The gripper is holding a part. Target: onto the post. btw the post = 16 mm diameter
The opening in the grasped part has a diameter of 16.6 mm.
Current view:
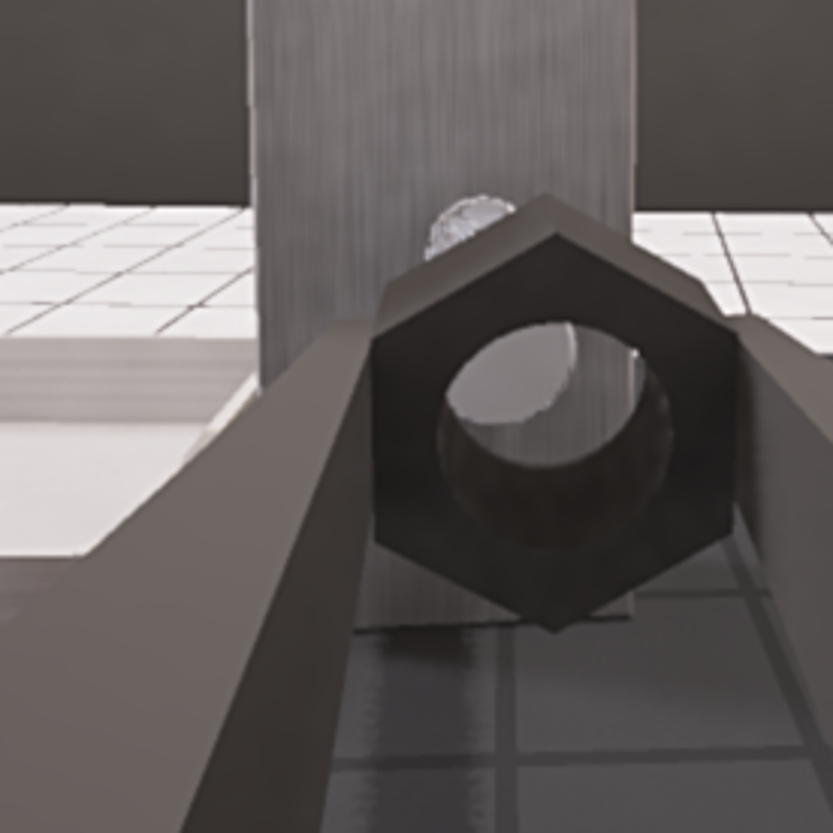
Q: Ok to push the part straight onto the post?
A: Not yet. Tilt the part's rear end 3° right and 2° toward the camera, pivoting on its leading end. Move the part 3.7 mm left and 4.5 mm away from the camera. Then slide it straight on.
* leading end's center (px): [544, 368]
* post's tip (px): [499, 352]
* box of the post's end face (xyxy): [427, 282, 570, 422]
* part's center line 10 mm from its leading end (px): [552, 417]
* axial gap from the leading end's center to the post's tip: 21.3 mm
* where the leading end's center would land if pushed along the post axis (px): [525, 301]
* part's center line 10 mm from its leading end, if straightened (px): [557, 410]
